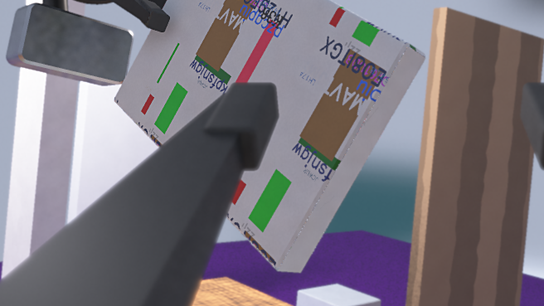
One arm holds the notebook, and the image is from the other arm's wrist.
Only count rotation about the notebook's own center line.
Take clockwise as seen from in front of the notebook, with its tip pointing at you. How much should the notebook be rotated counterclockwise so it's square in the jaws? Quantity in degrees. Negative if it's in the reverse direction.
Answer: 6.9
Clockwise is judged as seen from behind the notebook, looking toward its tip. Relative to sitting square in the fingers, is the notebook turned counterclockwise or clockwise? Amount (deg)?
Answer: 6.9 degrees counterclockwise
